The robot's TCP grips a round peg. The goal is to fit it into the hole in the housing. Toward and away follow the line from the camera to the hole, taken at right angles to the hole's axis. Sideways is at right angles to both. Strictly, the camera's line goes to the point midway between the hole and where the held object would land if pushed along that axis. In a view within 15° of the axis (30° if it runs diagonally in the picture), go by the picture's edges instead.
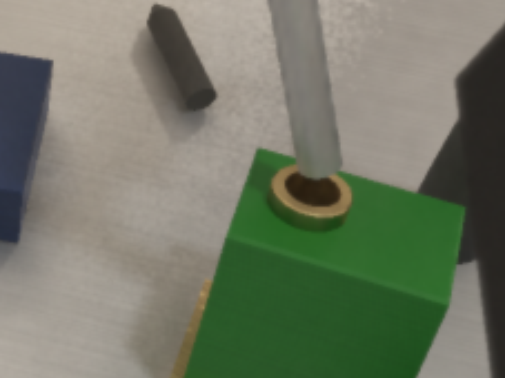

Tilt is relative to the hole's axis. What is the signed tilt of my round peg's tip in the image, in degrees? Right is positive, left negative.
21°
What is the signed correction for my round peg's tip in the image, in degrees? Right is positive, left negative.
-21°
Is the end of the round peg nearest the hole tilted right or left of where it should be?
right
